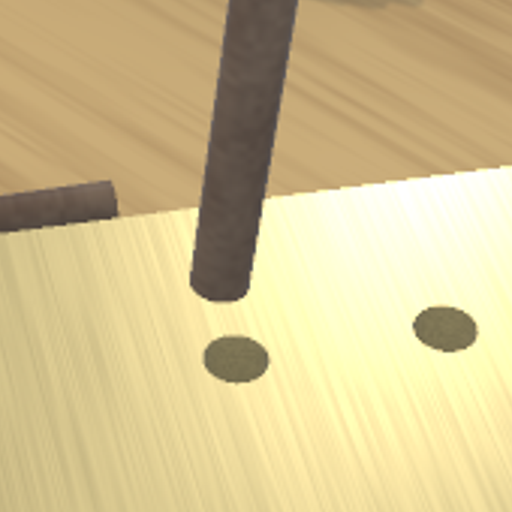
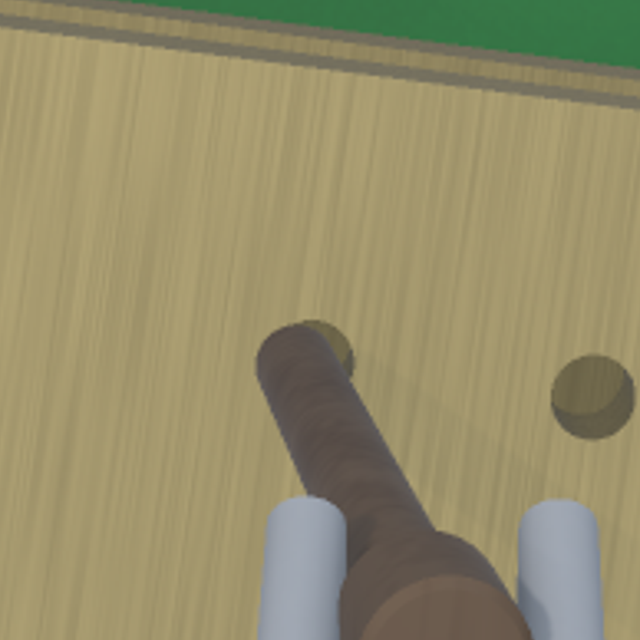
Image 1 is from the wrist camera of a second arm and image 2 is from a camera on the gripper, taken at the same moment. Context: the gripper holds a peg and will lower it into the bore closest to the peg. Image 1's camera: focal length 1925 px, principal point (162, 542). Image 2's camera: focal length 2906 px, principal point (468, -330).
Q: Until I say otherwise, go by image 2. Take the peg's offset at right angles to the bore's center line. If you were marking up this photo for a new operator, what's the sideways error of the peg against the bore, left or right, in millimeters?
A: Left, 1.3 mm
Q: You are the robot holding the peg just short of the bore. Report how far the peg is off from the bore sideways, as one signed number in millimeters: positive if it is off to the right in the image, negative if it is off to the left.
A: -1.3 mm
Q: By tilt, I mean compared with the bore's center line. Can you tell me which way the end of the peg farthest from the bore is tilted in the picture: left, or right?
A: Right
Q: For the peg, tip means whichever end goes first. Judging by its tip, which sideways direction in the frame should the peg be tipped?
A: Right
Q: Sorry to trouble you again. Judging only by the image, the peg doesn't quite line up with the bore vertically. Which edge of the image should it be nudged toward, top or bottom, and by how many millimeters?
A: Bottom, 2.1 mm
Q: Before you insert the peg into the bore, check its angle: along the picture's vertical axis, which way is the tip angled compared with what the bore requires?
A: Down
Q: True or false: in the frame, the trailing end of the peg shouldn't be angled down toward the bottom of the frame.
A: False
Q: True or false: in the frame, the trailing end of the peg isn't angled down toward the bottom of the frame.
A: True
